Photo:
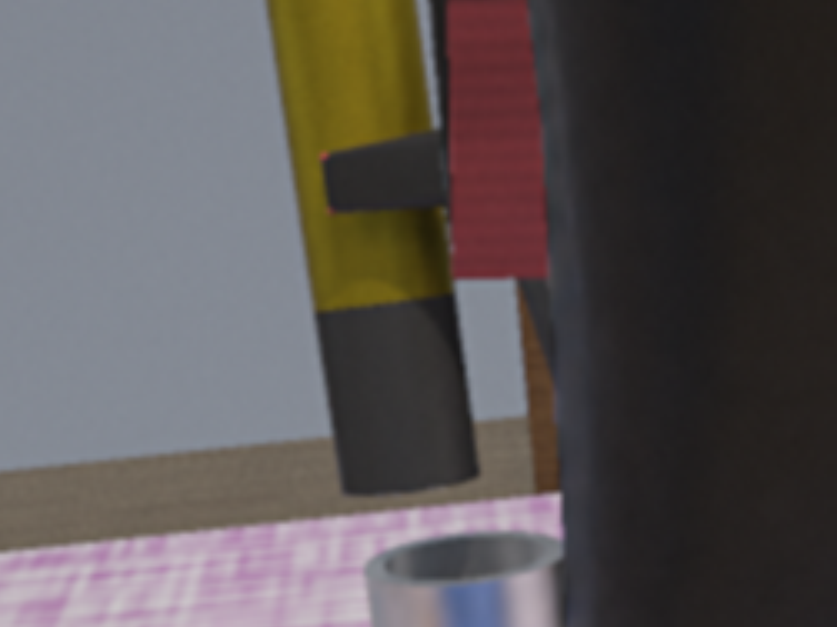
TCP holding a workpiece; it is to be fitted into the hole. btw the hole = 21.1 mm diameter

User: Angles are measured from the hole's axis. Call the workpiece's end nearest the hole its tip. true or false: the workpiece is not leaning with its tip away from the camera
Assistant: true
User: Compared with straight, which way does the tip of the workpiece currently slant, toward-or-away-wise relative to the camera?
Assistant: Toward the camera
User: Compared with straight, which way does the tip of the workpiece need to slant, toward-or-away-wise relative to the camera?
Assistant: Away from the camera
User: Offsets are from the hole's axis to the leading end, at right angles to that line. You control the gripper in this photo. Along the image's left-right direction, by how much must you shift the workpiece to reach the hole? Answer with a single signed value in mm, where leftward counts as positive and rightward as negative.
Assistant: -5.8 mm
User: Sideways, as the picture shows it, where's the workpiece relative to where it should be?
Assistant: Too far left
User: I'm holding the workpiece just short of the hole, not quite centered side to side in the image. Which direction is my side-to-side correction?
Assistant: Rightward.
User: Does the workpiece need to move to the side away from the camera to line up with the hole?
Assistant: No
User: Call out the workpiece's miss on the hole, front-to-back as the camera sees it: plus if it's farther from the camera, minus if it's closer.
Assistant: +7.5 mm
